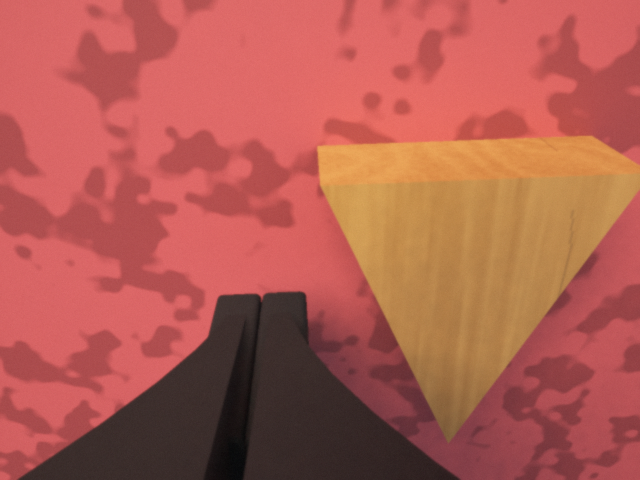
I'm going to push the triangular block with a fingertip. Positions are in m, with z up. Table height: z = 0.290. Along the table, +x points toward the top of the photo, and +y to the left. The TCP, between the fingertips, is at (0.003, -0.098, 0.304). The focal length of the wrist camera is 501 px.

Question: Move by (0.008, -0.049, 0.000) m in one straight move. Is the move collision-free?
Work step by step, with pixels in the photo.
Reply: Path of the gripper's tip: (264, 315) to (541, 274)
Height above the table: 0.014 m to 0.014 m
After 0.012 m, a finger hits the triangular block at (376, 293).
Answer: No
